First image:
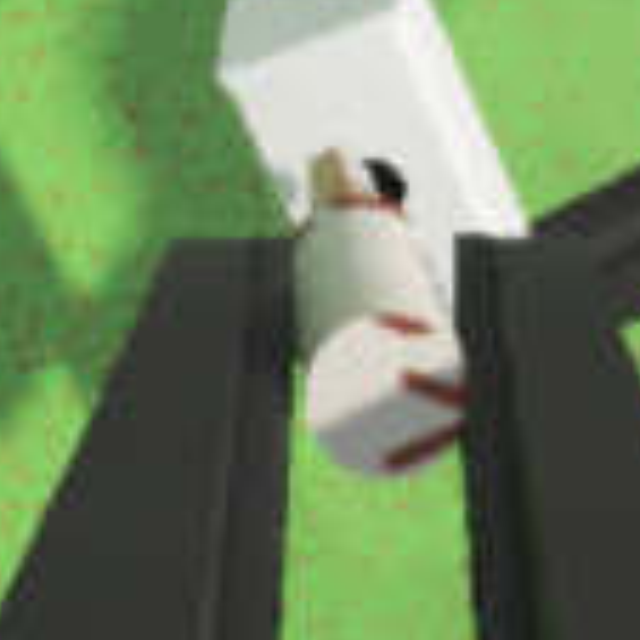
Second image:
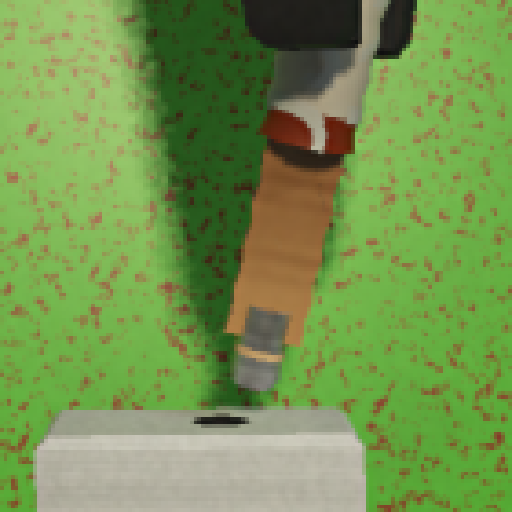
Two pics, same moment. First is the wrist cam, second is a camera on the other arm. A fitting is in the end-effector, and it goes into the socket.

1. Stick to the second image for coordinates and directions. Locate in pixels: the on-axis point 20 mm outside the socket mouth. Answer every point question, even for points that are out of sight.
(218, 208)
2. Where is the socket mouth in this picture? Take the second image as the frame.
(220, 421)
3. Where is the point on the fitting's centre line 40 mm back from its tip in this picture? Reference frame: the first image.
(375, 341)
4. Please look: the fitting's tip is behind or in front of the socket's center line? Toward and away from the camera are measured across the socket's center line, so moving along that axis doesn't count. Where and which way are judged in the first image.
in front
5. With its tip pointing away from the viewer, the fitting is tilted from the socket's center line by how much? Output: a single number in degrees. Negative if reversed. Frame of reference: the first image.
15
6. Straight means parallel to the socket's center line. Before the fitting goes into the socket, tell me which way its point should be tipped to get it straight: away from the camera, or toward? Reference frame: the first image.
Toward
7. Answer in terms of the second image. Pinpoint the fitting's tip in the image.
(252, 383)
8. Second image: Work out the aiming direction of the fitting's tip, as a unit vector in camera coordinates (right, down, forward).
[-0.20, 0.97, 0.16]
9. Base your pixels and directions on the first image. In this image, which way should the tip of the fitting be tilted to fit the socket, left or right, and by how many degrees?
Right, 3 degrees
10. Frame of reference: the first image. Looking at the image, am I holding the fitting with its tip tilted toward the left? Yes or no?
Yes
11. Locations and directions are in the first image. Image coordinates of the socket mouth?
(371, 190)
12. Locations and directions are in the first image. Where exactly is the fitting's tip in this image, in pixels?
(338, 183)
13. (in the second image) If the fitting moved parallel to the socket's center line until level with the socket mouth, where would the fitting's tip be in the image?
(252, 417)
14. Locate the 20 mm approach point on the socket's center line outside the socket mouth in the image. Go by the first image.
(373, 331)
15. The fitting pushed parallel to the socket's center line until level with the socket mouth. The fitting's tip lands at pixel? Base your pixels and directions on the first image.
(339, 163)
